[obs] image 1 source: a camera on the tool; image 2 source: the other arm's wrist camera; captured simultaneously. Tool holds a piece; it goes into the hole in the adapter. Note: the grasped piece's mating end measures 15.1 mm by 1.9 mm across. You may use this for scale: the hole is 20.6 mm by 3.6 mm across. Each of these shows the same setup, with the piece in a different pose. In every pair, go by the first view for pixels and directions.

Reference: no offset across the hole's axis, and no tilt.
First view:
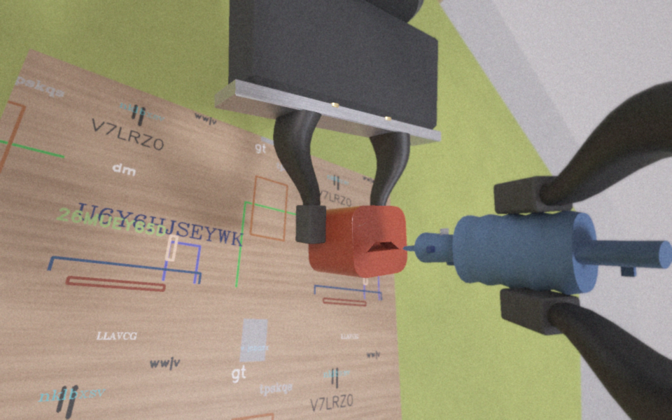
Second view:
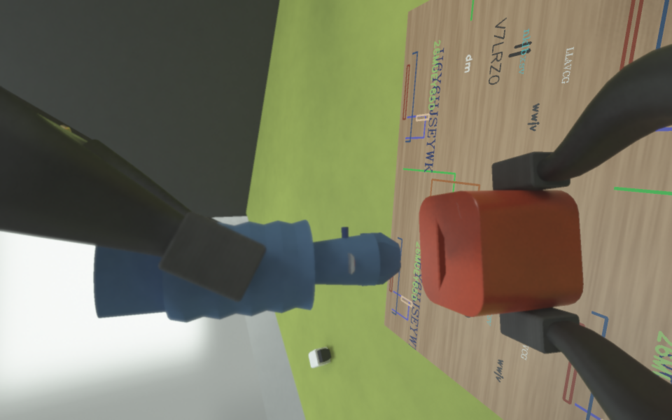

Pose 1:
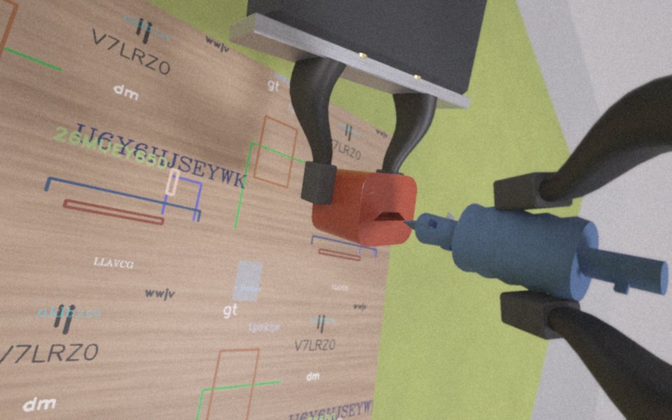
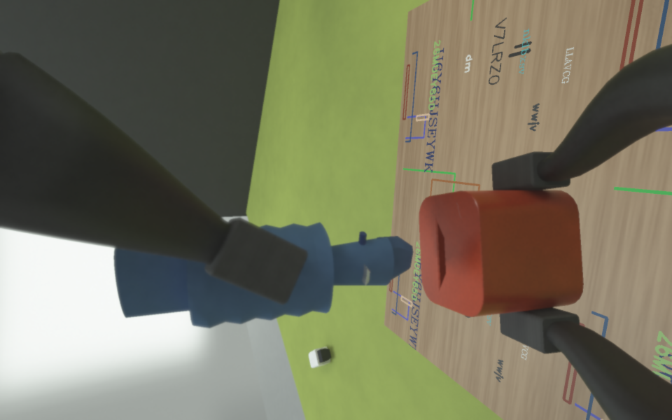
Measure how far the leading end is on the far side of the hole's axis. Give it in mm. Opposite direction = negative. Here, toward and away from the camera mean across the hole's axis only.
+1.1

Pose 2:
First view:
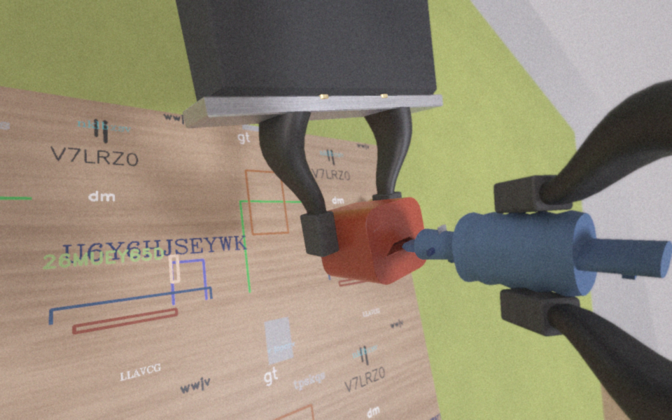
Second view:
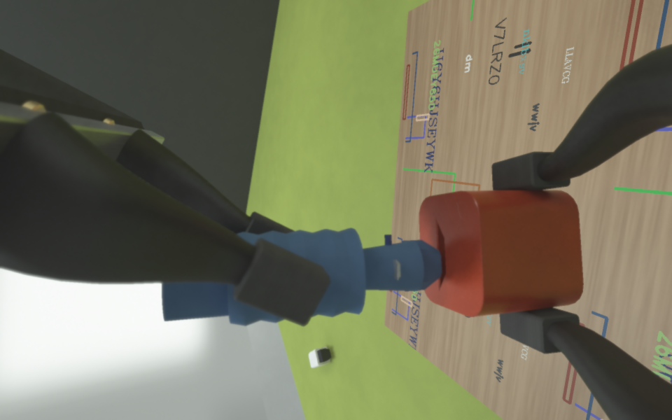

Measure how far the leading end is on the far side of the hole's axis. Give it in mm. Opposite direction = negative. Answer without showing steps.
+2.6

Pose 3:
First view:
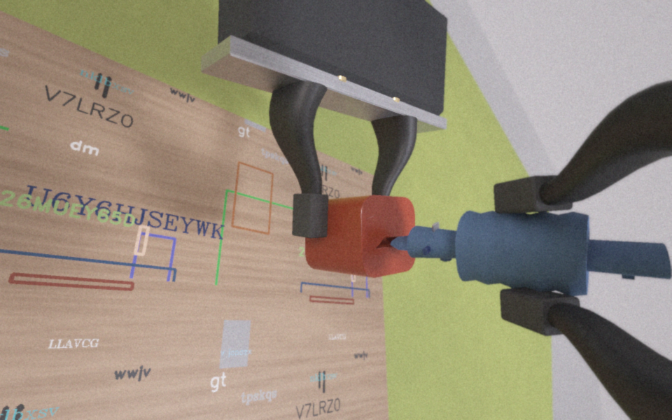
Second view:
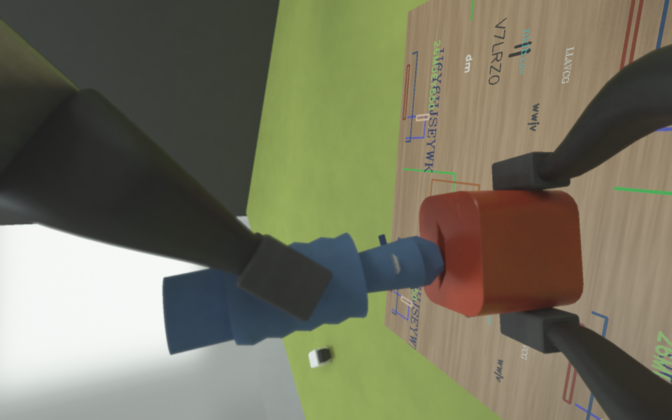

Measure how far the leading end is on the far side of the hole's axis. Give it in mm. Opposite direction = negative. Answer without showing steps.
+0.1
